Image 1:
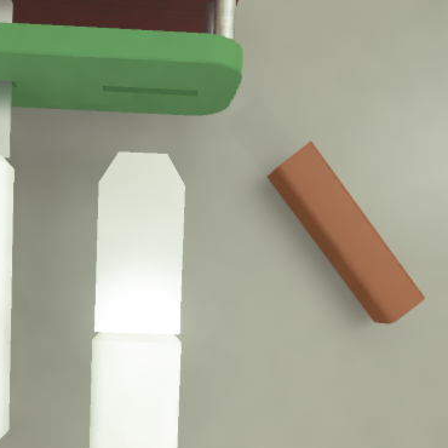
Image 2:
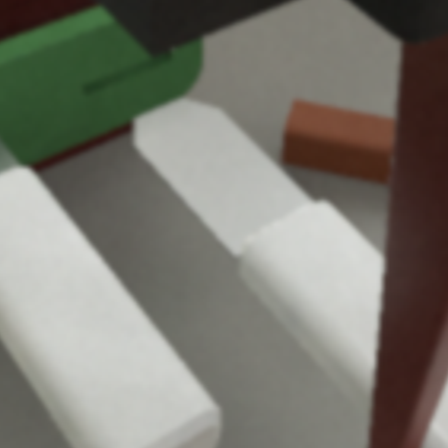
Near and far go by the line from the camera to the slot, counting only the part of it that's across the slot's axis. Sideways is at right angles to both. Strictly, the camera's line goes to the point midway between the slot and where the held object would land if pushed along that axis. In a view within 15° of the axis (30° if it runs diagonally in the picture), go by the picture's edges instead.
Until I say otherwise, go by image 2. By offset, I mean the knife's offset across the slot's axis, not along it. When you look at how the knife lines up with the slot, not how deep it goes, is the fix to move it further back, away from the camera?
Yes
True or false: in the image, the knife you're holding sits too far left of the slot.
True
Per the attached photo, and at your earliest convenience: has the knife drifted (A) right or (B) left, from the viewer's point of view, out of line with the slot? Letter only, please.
B
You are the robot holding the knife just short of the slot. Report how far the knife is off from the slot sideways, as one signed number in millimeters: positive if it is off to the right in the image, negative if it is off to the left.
-0.7 mm
